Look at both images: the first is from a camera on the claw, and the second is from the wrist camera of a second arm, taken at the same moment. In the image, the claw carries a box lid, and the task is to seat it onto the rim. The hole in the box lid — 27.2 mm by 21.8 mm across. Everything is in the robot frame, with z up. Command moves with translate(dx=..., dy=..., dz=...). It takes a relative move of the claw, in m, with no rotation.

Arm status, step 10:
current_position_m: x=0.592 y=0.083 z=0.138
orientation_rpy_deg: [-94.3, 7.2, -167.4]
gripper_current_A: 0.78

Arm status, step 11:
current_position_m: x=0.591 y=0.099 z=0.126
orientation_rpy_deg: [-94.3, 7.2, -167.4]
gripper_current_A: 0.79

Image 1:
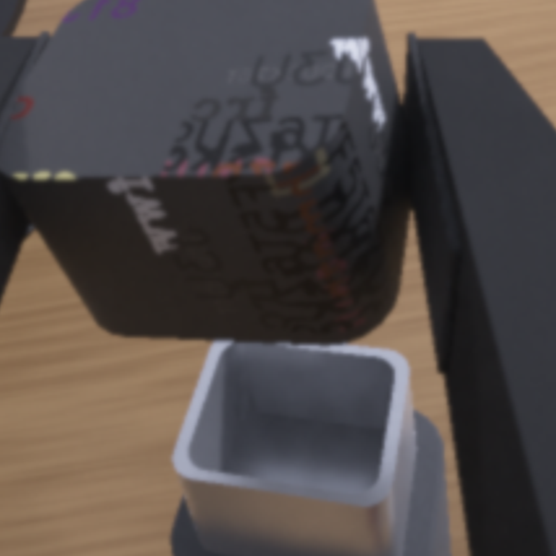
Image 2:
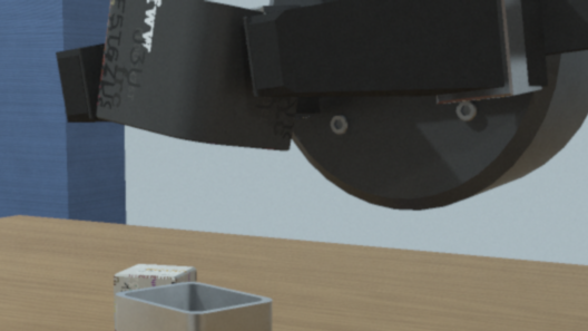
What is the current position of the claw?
x=0.591 y=0.099 z=0.126
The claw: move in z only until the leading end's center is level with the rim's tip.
translate(dx=0.000, dy=0.000, dz=-0.030)
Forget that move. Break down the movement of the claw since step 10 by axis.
x=-0.001 y=0.016 z=-0.012
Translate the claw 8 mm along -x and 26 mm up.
translate(dx=-0.008, dy=0.000, dz=0.026)
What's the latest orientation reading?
[-94.3, 7.2, -167.4]
